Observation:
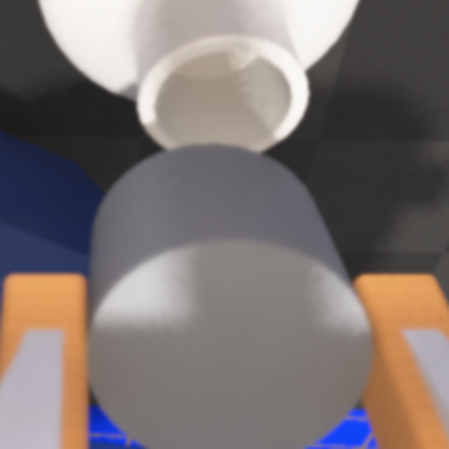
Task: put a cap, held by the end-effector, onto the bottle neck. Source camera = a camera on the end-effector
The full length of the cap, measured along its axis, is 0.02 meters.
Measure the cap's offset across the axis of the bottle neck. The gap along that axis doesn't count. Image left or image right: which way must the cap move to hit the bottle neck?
Image right
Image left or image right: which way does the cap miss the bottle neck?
Image left
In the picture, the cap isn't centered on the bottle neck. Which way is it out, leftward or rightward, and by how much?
Leftward, 5 mm
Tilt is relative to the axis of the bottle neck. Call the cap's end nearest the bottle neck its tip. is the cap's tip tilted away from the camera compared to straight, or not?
yes
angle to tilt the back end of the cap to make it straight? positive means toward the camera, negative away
-18°
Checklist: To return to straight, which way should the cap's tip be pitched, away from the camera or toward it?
The tip should be pitched 18° toward the camera.
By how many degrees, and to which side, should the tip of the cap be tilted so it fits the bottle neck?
2° to the right
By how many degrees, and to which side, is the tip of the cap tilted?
2° to the left
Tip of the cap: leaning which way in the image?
Left
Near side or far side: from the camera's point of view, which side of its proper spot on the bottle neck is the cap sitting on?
Far side
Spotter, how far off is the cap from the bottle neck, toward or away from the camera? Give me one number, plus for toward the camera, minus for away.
-8 mm
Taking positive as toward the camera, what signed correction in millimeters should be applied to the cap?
+8 mm
